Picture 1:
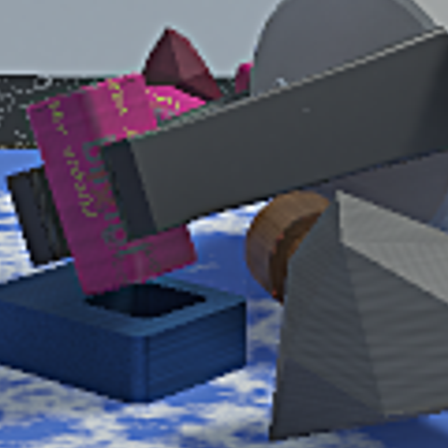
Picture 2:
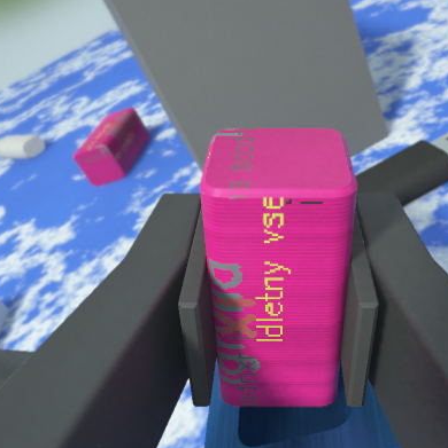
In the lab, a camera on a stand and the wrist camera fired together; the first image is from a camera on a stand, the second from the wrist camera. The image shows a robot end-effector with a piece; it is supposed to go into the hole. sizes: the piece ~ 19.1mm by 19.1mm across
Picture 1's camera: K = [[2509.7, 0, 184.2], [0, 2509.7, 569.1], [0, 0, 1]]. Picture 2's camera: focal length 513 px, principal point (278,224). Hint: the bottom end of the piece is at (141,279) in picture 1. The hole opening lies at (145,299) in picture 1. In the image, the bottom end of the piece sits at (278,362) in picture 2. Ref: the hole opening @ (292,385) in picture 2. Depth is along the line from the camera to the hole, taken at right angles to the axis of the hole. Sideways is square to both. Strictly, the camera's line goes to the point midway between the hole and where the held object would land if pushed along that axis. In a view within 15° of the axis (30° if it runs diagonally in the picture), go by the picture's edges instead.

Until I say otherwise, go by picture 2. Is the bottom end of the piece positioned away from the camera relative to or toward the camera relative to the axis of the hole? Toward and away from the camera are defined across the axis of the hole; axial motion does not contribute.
away
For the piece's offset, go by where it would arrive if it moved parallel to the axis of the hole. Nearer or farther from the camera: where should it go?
nearer
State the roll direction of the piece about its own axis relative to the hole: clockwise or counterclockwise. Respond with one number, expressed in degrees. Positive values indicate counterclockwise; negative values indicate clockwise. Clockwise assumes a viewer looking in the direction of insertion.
0
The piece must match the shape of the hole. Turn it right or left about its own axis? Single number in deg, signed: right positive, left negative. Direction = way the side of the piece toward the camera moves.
0
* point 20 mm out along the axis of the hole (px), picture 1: (144,204)
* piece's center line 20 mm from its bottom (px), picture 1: (112,184)
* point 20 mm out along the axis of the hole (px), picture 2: (246,310)
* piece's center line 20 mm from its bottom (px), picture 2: (278,273)
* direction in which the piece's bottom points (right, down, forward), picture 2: [0.00, 0.83, 0.56]
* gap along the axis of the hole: 4.9 mm
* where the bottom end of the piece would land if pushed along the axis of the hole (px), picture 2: (288,379)
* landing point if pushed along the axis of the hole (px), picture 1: (142,302)
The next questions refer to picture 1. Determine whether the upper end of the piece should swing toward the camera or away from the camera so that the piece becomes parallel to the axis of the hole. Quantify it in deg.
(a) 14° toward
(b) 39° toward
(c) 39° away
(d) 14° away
a
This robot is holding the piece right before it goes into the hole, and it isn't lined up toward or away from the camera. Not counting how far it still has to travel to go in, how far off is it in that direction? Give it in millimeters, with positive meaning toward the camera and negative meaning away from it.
+1.7 mm
